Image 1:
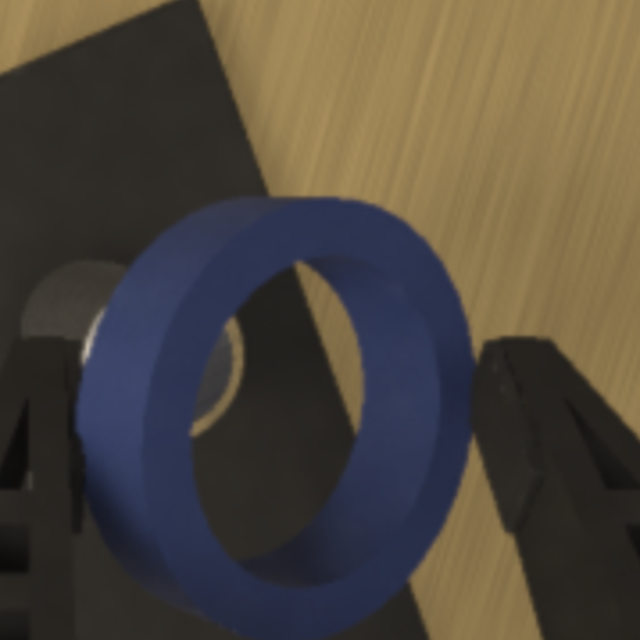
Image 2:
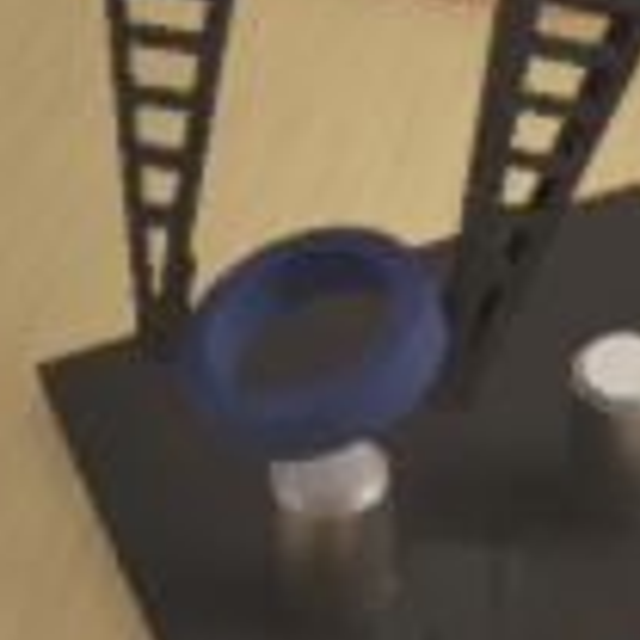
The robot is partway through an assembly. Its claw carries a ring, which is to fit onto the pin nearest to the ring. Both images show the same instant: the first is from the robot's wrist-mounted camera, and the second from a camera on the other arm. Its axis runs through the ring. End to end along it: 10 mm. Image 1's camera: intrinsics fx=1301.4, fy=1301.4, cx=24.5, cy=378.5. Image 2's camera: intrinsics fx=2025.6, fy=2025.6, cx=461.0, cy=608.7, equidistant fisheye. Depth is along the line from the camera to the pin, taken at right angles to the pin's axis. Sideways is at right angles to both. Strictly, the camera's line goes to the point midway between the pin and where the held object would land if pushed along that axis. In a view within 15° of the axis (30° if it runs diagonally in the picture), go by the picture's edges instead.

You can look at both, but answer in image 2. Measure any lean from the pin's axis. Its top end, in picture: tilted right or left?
left
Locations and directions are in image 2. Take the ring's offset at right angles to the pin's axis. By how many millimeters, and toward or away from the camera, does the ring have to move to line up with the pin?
1 mm toward the camera.
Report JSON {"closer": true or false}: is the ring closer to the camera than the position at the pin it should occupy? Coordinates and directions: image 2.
{"closer": false}
